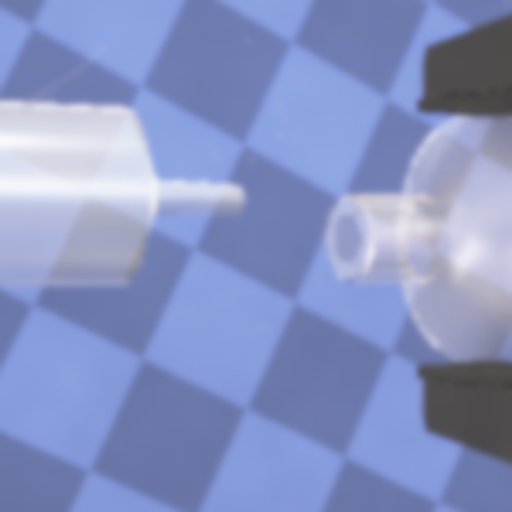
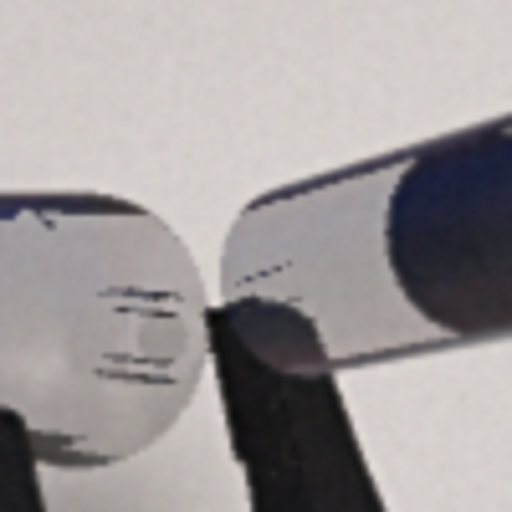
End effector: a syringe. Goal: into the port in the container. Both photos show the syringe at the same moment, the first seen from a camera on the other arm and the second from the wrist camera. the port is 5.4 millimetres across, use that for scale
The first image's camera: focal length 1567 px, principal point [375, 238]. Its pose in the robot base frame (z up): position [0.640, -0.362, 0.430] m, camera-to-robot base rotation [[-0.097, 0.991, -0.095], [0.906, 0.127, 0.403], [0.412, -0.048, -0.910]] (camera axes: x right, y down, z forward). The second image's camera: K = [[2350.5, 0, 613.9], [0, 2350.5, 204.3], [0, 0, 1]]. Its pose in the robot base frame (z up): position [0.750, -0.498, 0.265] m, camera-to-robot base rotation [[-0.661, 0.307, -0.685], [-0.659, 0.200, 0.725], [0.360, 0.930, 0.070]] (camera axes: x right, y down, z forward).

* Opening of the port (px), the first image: [347, 238]
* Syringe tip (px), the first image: [238, 199]
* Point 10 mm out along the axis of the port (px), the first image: [265, 238]
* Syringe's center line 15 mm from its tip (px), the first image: [96, 195]
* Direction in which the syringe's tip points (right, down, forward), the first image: [0.90, 0.01, 0.43]
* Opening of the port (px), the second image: [163, 338]
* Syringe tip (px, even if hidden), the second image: [245, 294]
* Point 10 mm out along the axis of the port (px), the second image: [212, 343]
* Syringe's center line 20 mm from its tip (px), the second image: [348, 268]
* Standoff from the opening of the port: 11 mm
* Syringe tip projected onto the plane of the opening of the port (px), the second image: [190, 290]
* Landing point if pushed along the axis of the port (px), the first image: [329, 200]

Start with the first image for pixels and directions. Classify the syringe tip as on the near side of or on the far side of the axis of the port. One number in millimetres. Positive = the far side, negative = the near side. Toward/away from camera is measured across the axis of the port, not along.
4

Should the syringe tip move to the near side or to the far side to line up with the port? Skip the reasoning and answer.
Near side

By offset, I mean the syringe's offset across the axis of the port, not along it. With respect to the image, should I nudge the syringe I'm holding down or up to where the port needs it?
down

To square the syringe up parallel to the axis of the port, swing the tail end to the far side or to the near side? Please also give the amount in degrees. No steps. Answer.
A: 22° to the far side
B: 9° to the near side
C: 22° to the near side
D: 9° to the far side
B

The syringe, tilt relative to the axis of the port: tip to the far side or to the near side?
Near side

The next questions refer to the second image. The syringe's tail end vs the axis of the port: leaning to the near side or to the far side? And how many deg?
3° to the near side

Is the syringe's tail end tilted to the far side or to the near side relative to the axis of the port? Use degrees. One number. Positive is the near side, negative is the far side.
3
